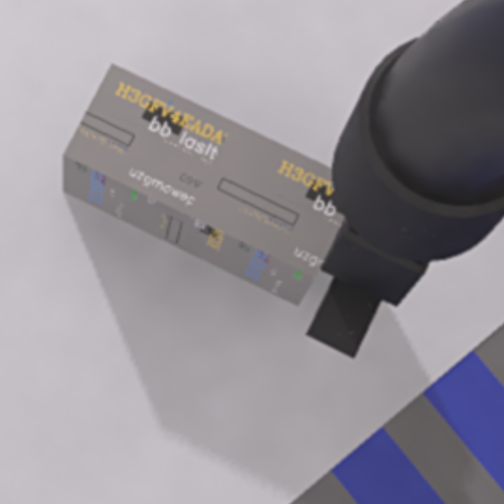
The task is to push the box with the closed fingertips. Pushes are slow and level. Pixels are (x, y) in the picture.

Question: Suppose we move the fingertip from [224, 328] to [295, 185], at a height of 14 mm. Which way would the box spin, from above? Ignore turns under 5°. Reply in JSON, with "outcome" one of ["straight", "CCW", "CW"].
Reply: {"outcome": "CCW"}

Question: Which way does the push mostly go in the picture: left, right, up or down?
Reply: up
